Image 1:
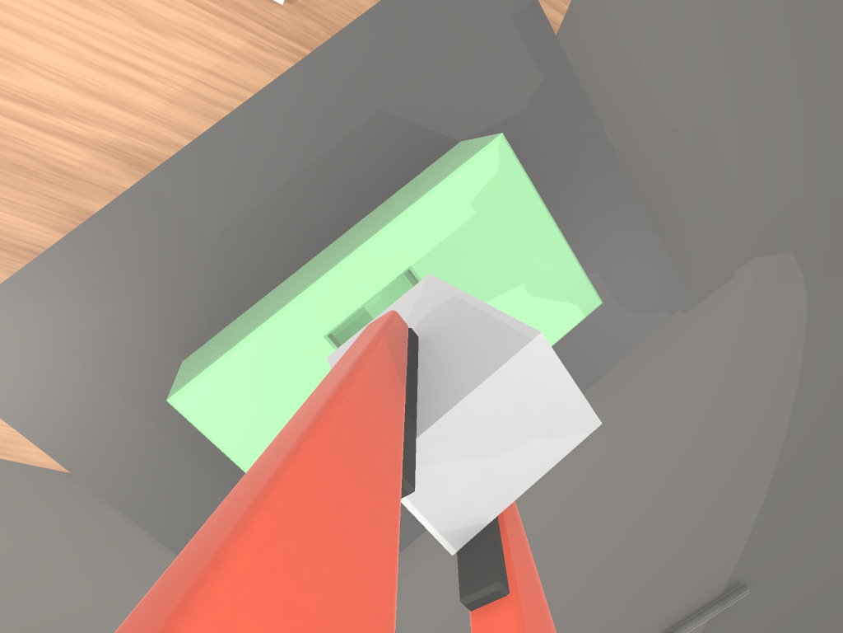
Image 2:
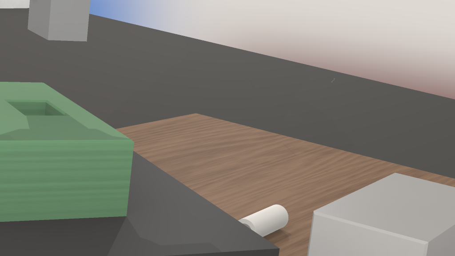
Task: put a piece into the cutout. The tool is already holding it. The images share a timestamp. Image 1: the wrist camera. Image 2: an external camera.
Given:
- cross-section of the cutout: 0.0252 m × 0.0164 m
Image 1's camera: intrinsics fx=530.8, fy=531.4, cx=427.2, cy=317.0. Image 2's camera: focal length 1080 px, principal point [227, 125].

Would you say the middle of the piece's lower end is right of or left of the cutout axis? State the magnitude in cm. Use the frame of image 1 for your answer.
0.43 cm left
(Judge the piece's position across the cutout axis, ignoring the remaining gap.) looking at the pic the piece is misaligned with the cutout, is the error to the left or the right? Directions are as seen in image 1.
to the left
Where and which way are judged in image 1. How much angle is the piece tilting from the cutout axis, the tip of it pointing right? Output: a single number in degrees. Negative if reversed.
-0.1
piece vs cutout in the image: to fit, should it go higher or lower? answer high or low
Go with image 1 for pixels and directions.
low
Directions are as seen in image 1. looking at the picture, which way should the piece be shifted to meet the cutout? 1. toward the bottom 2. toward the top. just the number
1
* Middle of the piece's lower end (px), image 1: [403, 345]
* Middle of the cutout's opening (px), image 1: [389, 328]
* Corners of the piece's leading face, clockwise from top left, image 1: [326, 357], [429, 273], [474, 334], [377, 415]
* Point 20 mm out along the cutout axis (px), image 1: [412, 352]
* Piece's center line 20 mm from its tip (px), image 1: [436, 382]
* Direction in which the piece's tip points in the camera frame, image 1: [-0.30, -0.24, 0.92]
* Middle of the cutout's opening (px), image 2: [36, 107]
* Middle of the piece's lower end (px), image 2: [56, 35]
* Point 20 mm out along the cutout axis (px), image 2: [40, 57]
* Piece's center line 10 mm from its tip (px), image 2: [58, 9]
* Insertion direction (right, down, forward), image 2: [-0.12, 0.97, 0.21]
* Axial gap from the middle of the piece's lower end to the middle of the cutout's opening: 2.87 cm
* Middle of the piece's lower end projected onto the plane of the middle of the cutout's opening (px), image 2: [50, 107]
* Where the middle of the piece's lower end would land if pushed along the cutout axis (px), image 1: [372, 311]
